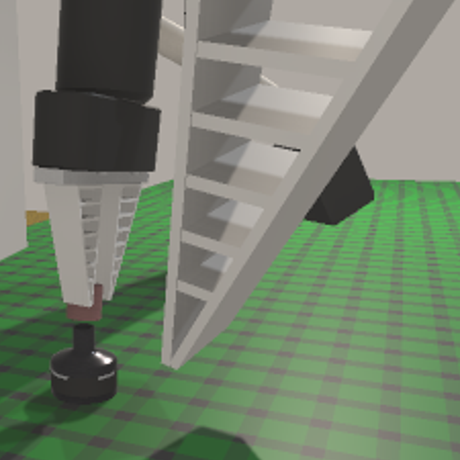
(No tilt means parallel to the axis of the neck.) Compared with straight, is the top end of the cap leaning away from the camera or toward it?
Away
